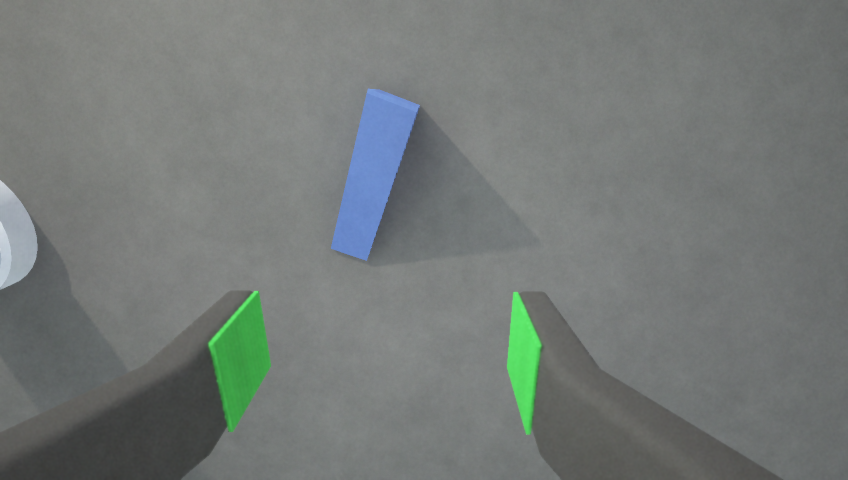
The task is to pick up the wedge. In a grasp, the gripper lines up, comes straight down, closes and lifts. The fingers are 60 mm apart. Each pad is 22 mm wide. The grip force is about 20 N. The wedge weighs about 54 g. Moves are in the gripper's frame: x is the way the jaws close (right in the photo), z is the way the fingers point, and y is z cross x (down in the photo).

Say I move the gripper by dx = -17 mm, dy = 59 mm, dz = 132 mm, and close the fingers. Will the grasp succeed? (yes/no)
no

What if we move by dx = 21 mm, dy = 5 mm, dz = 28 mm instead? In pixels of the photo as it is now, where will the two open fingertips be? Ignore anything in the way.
(367, 294) and (557, 295)

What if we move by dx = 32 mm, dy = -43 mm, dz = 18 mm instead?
(395, 142) and (636, 142)

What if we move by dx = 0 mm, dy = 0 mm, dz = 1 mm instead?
(267, 327) and (509, 328)

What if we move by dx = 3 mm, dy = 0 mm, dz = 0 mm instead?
(278, 329) and (522, 330)

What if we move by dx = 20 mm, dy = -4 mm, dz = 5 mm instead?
(349, 306) and (587, 307)

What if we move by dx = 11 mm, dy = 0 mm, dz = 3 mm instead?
(314, 323) and (552, 324)
